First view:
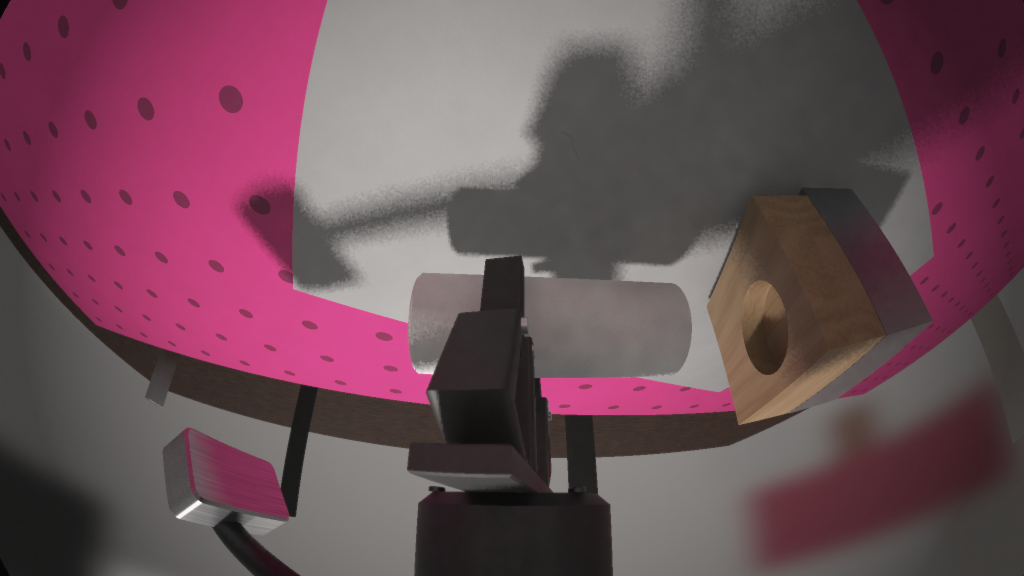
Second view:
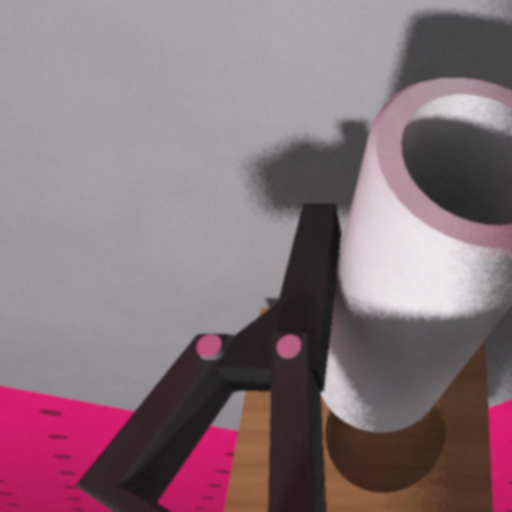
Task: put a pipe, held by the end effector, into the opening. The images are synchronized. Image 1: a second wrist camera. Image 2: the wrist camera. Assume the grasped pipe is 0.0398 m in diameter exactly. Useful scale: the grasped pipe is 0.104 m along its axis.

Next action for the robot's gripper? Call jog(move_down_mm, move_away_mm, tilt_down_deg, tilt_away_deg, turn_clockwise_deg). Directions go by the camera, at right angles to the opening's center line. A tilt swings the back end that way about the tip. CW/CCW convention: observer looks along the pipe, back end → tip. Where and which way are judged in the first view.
jog(5.1, -2.0, 6, 12, 0)
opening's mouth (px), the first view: x=762, y=328
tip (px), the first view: x=668, y=329
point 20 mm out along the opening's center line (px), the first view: x=725, y=333
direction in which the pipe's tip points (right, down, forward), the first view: [1.00, 0.04, 0.06]
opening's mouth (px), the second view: x=385, y=427
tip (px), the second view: x=380, y=364
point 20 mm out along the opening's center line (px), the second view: x=382, y=410
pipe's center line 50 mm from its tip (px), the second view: x=415, y=292
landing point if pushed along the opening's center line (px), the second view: x=387, y=412
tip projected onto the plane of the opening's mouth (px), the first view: x=759, y=317
